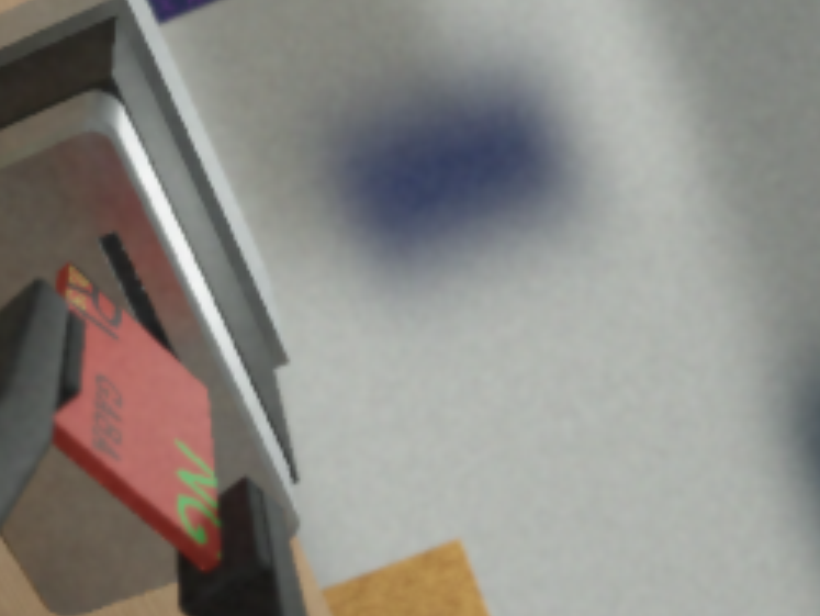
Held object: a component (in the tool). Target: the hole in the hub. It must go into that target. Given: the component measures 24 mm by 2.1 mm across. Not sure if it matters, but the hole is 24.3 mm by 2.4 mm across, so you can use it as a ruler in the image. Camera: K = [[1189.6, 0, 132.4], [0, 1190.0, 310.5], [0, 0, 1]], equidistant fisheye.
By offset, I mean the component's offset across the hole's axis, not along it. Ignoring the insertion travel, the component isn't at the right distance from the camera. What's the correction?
Move it farther from the camera.
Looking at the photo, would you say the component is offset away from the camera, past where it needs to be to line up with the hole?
No
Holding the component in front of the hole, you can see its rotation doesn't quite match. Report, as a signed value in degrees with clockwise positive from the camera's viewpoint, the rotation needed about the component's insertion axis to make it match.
+18 degrees
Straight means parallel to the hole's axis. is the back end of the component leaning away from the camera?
yes
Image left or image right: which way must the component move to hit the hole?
Image right
